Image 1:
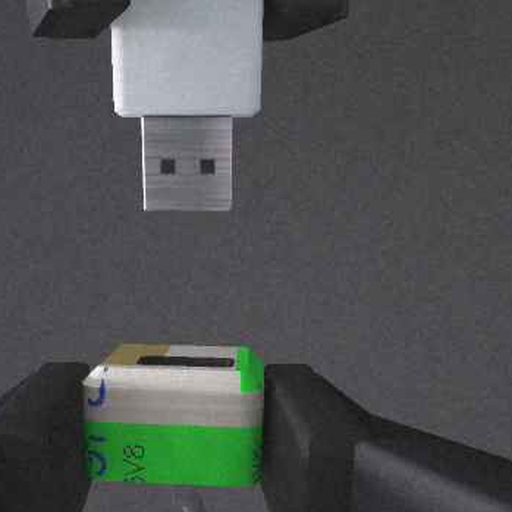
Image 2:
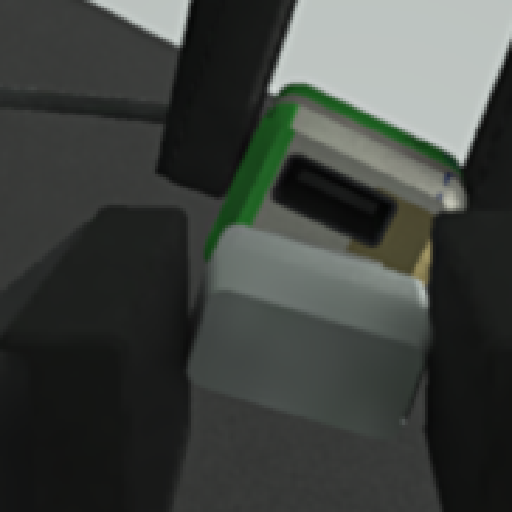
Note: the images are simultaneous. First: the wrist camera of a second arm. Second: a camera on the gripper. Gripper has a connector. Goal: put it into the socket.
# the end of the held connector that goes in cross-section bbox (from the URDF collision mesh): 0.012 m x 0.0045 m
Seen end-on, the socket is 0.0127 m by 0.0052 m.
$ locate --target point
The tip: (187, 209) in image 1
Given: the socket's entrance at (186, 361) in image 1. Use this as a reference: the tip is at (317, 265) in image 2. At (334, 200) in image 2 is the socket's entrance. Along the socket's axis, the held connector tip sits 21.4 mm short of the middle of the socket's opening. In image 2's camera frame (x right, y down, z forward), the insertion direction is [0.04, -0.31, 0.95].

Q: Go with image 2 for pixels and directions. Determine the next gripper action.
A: Swing the connector's tail end 5 degrees away from the camera, pivoting on its tip. Roll it 8 degrees clockwise, as seen from its tail end. Move the connector 1.1 mm toward the camera. Then push it straight in.
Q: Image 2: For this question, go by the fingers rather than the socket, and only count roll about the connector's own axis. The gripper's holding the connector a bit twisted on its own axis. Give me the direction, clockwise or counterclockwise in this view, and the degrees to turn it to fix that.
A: Counterclockwise, 16°
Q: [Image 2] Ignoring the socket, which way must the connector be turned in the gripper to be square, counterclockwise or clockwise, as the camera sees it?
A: It must be turned counterclockwise in the gripper.
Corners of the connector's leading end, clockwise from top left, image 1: (144, 208), (228, 207), (231, 210), (143, 211)
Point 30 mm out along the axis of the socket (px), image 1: (188, 143)
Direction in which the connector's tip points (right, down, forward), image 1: [0.00, 0.94, 0.34]
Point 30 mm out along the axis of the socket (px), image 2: (314, 283)
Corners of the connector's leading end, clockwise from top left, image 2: (266, 226), (382, 262), (368, 304), (253, 269)
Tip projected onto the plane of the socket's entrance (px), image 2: (331, 209)
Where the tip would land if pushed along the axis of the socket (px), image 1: (185, 360)
